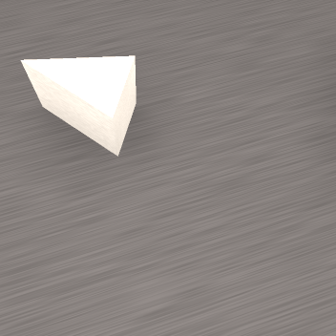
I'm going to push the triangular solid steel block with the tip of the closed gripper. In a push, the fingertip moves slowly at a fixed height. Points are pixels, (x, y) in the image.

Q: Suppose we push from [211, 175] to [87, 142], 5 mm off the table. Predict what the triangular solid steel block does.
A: It slides, and turns clockwise by about 40° (seen from above).

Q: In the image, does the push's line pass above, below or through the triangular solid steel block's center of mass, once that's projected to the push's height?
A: Below it

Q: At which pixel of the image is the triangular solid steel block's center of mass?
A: [94, 101]

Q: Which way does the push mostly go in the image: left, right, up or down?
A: left
